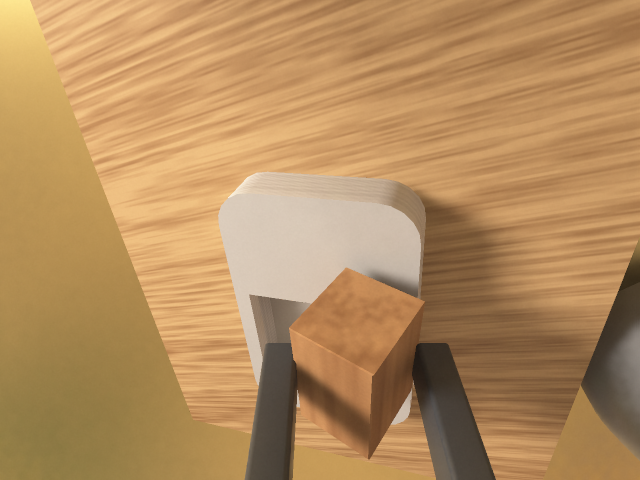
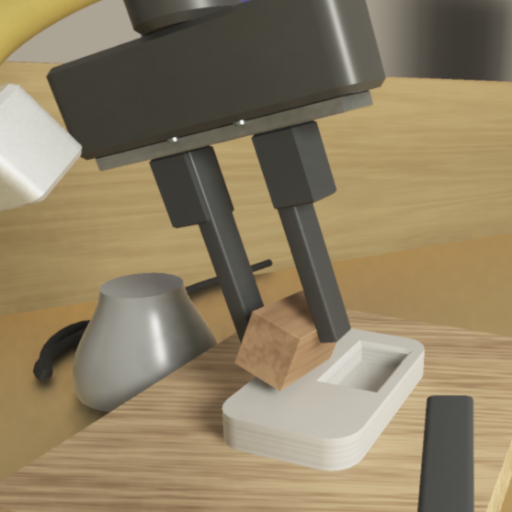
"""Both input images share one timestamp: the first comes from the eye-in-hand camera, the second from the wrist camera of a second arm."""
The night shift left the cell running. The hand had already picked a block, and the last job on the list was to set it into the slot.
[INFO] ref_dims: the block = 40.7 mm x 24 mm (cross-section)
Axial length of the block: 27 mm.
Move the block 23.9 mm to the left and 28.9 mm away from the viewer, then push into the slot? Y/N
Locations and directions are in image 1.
No. Tilt the block's back end 18° to the right and 9° toward the viewer, pivoting on its leading end. Roll it 4° anticlockwise, as seen from its back end. Then make that move, and slide it straight in.
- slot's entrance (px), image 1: (296, 348)
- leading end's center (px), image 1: (381, 331)
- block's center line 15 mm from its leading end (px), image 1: (354, 367)
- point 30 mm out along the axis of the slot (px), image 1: (264, 422)
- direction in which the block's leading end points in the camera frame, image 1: [0.58, -0.54, 0.61]
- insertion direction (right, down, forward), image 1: [0.28, -0.55, 0.79]
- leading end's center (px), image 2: (285, 361)
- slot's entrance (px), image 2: (367, 364)
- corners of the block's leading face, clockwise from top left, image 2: (234, 363), (289, 334), (330, 359), (280, 392)
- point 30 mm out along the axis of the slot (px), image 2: (368, 305)
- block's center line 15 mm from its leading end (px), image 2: (295, 333)
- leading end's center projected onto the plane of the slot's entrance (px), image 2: (285, 372)
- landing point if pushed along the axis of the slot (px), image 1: (384, 318)
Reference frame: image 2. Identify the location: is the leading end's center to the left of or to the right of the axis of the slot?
left
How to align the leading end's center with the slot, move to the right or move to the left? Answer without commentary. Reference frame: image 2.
right
